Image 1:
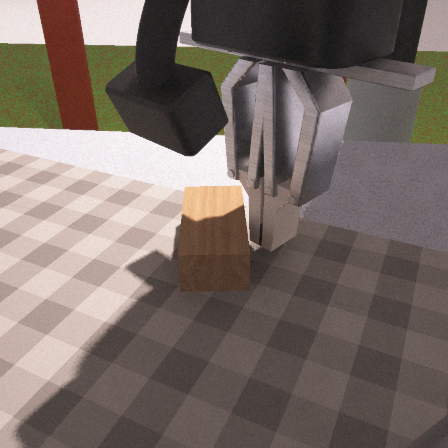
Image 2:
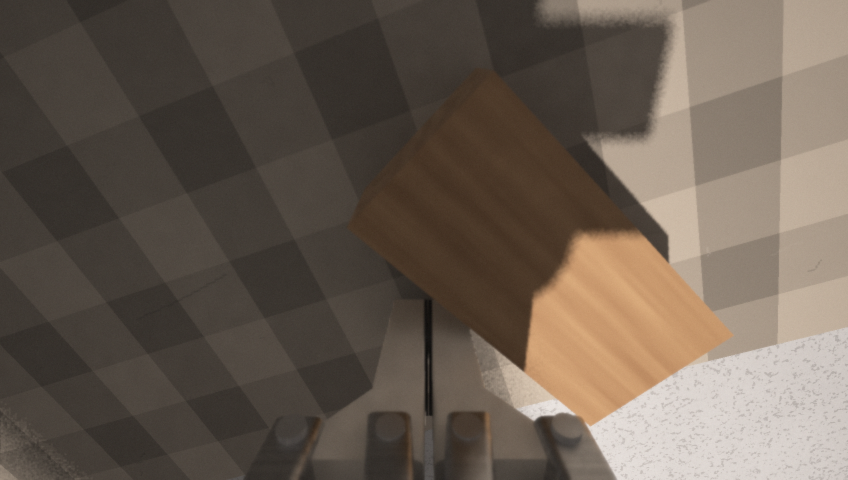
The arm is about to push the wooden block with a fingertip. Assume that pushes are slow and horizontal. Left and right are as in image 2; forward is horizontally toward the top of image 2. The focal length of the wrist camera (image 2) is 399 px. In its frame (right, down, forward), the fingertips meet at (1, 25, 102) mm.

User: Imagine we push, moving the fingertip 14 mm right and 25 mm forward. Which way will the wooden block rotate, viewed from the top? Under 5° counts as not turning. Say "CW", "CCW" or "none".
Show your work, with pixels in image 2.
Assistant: The push goes from (428, 338) to (489, 249).
In image 2, it goes mostly up.
The center of mass is at (536, 257). Projected to the push's height, it's at (532, 250).
The push's line passes left of the center of mass.
Pushing up, left of the center of mass, turns it clockwise.
Answer: CW
